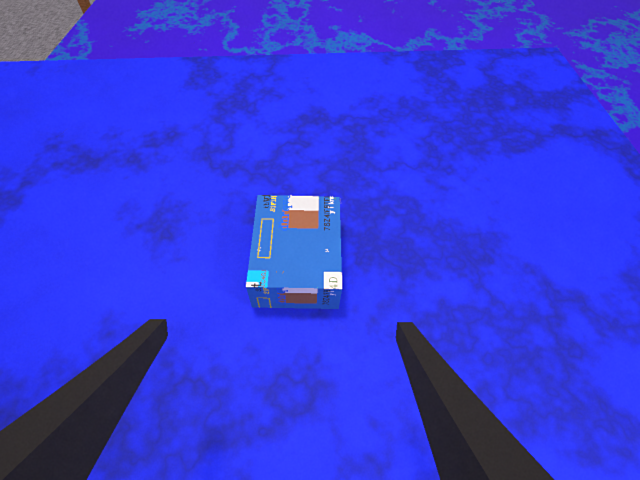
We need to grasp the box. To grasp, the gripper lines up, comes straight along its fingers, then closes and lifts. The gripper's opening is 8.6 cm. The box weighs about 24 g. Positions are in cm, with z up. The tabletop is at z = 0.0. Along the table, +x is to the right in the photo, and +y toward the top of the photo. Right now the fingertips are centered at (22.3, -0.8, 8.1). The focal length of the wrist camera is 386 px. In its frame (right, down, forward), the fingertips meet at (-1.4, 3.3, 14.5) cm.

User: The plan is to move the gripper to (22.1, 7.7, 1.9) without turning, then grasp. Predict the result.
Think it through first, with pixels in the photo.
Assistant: Open fingertips: (222, 233) and (359, 235)
Their height above the table: 1.9 cm
Way in: clear.
The fingers overlap it by 1.8 cm from their tips.
Width at the pads: 5.2 cm
Once gripped, the pads press on it head-on.
Weight: about 24 g
Center of mass: (297, 250)
The pads can hold that.
Answer: It's held firmly, and lifts cleanly.
